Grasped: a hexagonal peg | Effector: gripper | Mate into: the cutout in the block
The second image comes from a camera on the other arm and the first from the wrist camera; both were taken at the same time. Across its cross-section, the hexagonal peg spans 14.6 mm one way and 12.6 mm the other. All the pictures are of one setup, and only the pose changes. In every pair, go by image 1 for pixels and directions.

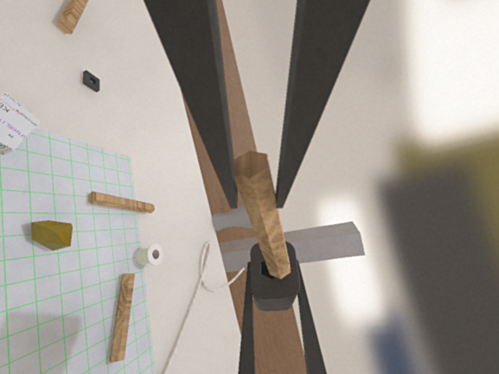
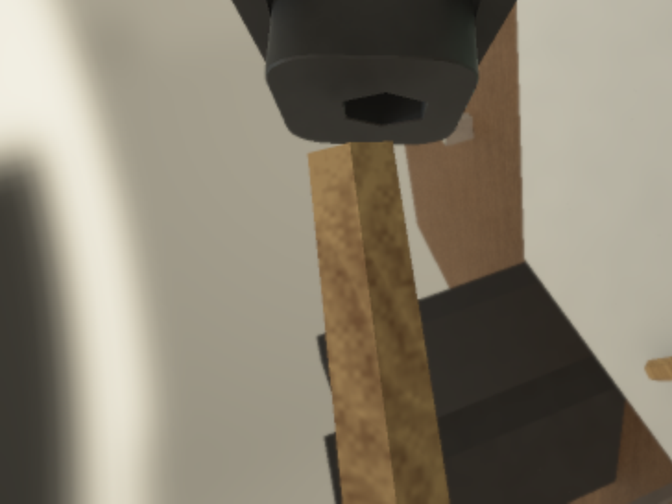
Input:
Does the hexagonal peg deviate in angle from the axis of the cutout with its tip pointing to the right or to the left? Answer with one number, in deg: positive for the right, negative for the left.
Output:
+10.0

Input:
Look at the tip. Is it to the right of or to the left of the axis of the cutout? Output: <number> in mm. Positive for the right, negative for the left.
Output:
+5.7
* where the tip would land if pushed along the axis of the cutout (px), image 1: (279, 271)
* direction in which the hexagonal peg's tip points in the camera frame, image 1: [0.21, 0.63, 0.74]
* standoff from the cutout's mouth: 7.9 mm

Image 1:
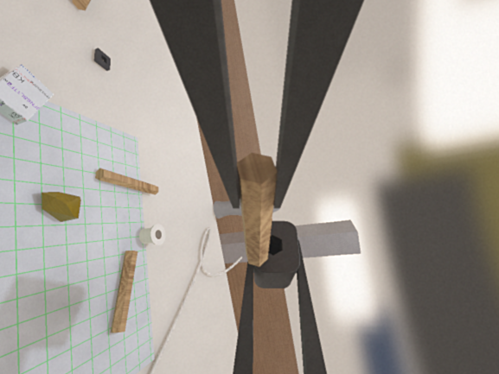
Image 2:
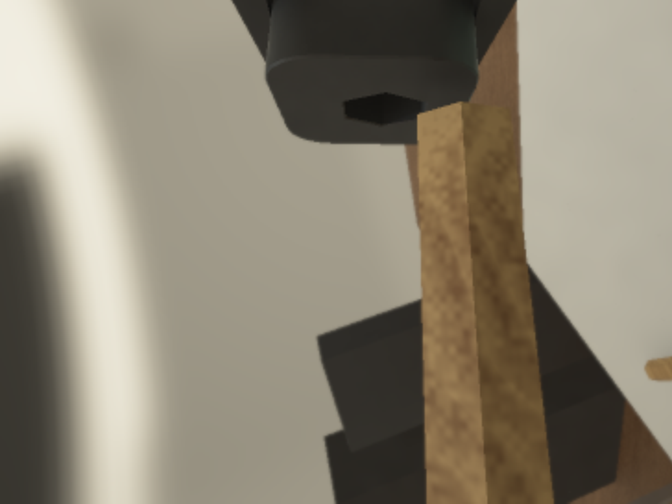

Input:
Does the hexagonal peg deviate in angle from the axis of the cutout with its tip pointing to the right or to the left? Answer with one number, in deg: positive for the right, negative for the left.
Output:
0.0

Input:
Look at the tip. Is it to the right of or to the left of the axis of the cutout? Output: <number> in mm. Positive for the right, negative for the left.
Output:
-10.2
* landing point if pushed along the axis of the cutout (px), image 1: (256, 258)
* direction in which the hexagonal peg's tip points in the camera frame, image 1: [0.02, 0.54, 0.84]
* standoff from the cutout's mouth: 5.1 mm

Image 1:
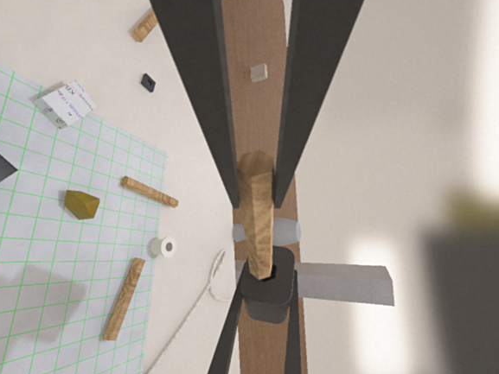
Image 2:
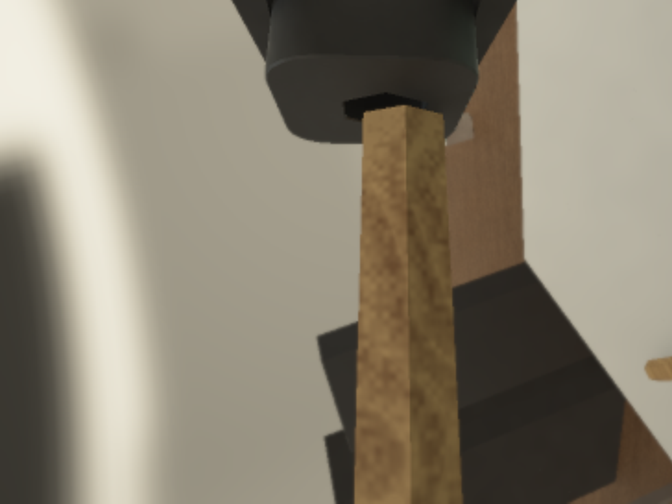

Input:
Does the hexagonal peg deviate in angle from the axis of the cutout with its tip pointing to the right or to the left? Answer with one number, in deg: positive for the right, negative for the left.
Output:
0.0

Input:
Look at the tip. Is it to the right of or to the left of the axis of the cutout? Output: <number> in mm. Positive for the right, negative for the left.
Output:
-2.8
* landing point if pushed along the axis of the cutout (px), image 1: (261, 269)
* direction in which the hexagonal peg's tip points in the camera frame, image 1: [0.05, 0.65, 0.76]
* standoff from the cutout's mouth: 1.8 mm

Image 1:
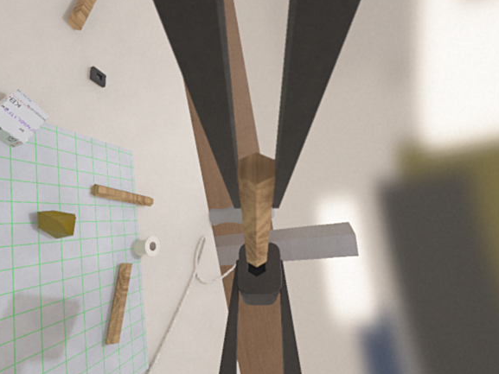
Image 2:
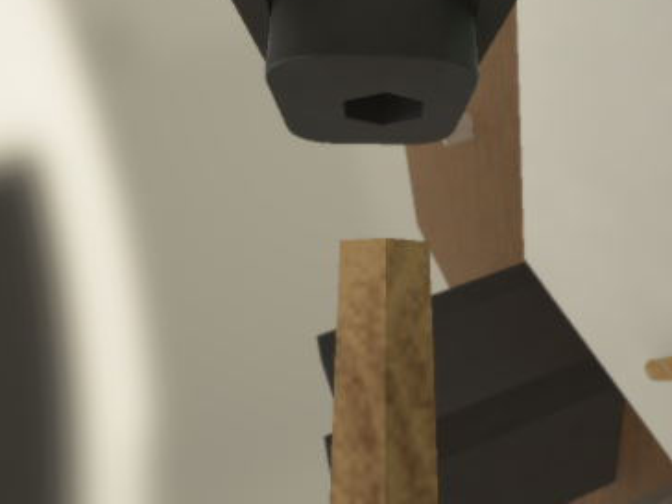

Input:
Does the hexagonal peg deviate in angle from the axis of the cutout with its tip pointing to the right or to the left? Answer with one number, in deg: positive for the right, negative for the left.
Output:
0.0

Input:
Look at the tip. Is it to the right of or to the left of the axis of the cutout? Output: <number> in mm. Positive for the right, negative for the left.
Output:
0.0
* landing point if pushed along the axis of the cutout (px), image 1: (256, 266)
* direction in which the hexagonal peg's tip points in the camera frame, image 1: [0.02, 0.54, 0.84]
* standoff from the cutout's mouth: 21.1 mm

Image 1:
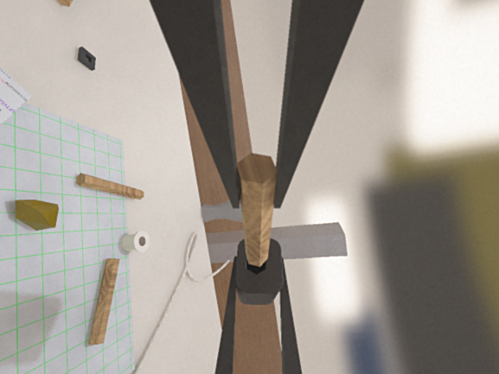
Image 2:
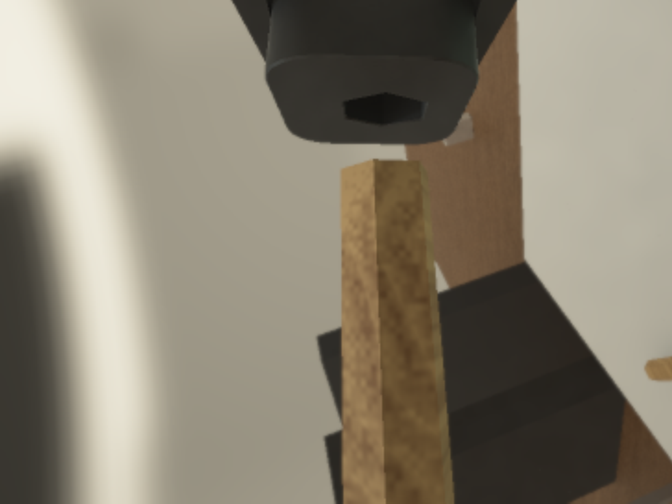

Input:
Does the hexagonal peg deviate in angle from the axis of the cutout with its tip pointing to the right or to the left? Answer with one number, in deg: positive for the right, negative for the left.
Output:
+2.8

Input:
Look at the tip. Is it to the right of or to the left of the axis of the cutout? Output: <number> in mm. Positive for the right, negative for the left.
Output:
-0.4
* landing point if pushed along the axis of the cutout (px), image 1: (256, 260)
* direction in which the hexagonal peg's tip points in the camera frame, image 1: [0.02, 0.54, 0.84]
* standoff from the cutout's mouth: 9.5 mm
